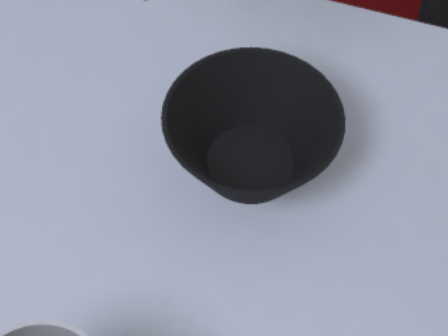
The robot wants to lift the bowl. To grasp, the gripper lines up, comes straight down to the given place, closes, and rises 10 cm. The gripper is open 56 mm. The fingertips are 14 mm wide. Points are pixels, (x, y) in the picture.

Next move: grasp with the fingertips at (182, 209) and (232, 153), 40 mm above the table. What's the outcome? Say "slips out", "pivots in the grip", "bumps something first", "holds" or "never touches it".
pivots in the grip
